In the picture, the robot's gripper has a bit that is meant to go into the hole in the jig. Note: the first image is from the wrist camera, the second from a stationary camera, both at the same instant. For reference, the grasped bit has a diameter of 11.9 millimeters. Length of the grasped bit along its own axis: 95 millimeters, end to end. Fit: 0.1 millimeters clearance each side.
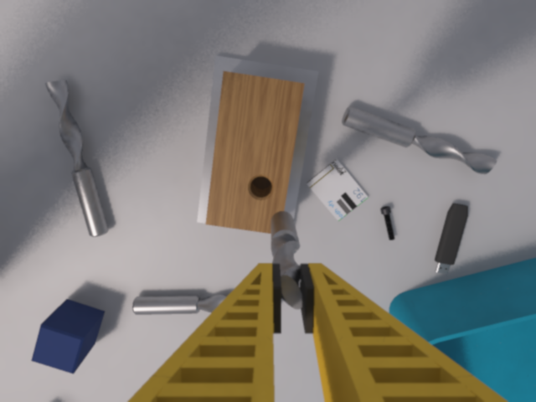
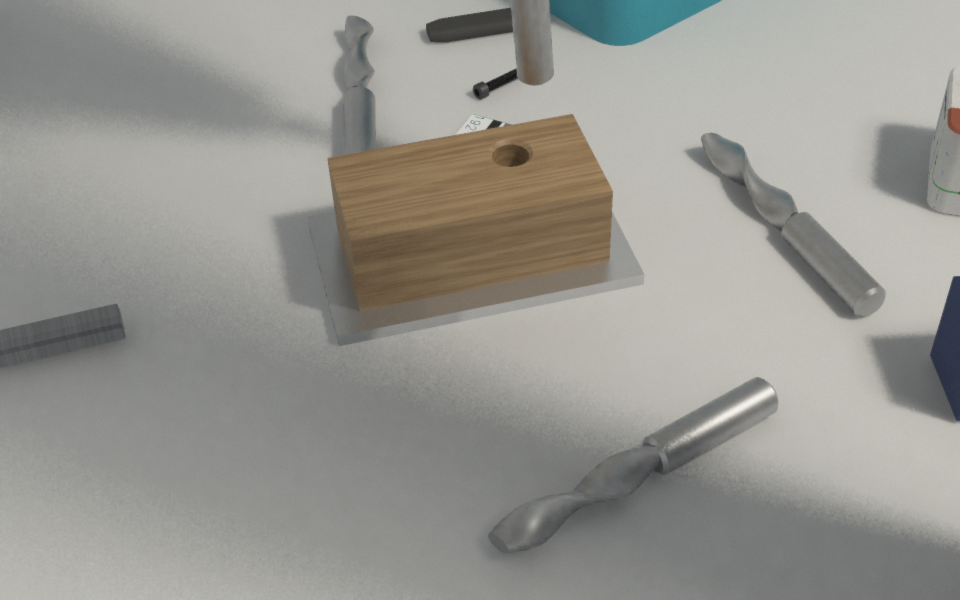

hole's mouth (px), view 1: (261, 187)
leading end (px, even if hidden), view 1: (282, 221)
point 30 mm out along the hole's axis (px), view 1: (259, 200)
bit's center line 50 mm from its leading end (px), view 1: (285, 249)
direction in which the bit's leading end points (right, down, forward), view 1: [0.00, -0.17, 0.98]
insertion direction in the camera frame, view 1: [0.01, -0.24, 0.97]
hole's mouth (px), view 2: (510, 152)
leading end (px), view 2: (535, 76)
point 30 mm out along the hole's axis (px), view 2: (509, 75)
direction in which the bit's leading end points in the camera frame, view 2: [0.09, 0.70, 0.71]
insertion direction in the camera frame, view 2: [0.03, 0.72, 0.69]
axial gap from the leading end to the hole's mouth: 18.2 mm
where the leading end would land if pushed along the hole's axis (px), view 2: (535, 122)
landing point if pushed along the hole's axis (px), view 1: (281, 212)
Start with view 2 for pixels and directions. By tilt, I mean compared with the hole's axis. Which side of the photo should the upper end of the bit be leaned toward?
The right.
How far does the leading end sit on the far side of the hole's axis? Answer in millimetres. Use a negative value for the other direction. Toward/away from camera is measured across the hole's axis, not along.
16.0
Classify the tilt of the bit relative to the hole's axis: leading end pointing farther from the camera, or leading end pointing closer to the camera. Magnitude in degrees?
farther, 1°
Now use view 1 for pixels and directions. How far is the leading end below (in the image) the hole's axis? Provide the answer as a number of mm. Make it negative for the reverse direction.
14.2
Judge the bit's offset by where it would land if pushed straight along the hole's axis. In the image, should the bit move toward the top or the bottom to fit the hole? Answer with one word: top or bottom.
top
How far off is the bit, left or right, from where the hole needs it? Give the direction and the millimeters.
11.3 mm right
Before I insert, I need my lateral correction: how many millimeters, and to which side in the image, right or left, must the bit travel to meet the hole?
11.3 mm, left
